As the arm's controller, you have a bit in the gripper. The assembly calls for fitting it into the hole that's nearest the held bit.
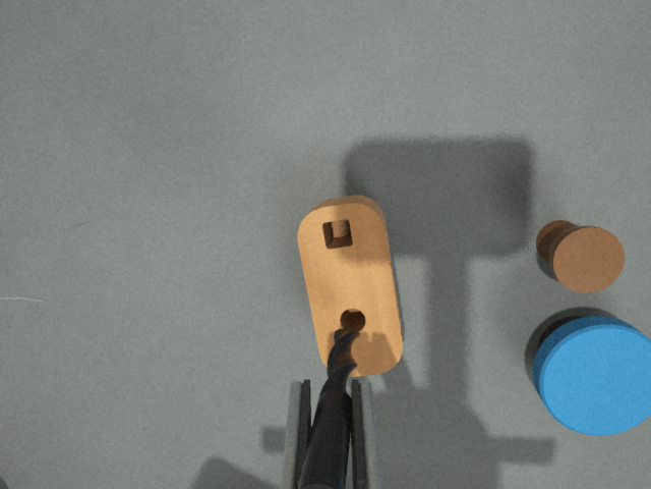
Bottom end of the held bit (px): (347,333)
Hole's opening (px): (352,320)
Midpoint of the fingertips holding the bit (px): (331,404)
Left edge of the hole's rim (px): (340,318)
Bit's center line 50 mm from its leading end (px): (333,420)
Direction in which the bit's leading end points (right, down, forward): [0.10, -0.24, 0.97]
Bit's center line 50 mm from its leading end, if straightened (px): (331,418)

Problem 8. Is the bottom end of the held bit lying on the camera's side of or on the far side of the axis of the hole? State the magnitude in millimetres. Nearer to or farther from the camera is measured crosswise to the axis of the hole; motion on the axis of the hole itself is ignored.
Far side, 1 mm

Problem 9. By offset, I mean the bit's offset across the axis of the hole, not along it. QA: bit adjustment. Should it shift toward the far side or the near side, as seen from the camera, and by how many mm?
Near side, 1 mm

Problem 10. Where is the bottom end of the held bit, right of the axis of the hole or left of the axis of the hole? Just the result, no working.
Left

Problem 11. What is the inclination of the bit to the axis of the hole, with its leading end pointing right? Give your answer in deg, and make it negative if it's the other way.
0
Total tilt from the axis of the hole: 1 deg
